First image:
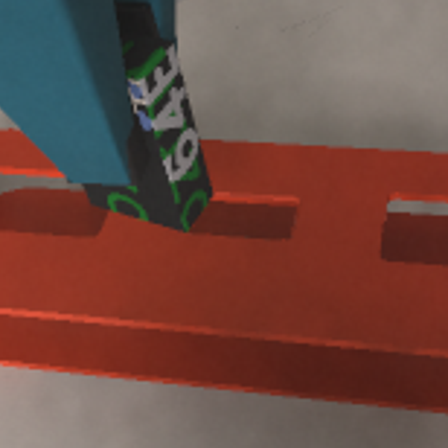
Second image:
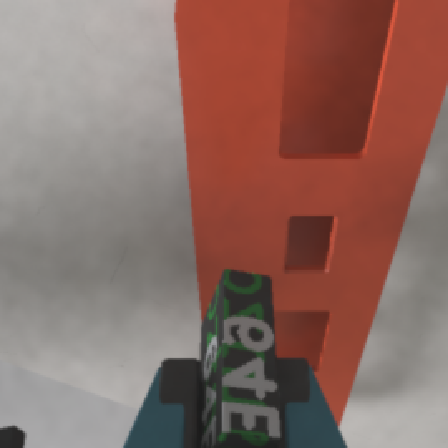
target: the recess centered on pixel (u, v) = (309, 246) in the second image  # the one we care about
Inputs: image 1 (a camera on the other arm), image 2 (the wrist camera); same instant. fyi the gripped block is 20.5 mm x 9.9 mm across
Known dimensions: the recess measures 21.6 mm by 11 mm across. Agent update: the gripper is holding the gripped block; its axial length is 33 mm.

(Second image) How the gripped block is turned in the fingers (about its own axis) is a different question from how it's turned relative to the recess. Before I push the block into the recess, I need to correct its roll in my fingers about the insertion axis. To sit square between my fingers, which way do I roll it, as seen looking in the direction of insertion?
Counterclockwise
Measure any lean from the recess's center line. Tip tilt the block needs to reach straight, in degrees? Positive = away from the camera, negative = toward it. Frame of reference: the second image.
-2°
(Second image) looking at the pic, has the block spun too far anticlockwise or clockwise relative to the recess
clockwise
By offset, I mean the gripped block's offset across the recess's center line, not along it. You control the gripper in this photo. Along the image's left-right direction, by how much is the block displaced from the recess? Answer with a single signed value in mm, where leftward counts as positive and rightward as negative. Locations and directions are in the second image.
+18 mm
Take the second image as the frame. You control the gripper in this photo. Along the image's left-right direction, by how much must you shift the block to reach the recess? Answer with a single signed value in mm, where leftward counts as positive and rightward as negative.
-18 mm
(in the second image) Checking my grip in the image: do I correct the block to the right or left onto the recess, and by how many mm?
Right, 18 mm
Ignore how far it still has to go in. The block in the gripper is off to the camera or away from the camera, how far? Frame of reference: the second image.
To the camera, 11 mm.
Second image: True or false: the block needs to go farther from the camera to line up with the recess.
True
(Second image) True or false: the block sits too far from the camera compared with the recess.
False
